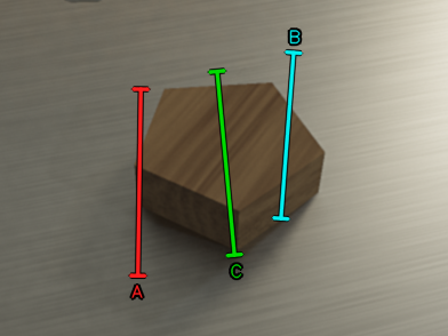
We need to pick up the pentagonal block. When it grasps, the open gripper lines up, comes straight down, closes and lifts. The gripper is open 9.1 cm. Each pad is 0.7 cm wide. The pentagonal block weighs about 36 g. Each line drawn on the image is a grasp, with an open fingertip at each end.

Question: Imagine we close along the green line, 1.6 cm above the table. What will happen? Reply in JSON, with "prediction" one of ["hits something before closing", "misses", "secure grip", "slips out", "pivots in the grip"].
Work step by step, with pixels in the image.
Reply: Open fingertips: [217, 71] and [234, 255]
Way in: clear.
The fingers overlap it by 0.5 cm from their tips.
Width at the pads: 6.2 cm
Once gripped, the pads press on it head-on.
Weight: about 36 g
Center of mass: [226, 157], 0.4 cm horizontally from the middle of where it's gripped
The pads can hold that.
Answer: {"prediction": "secure grip"}
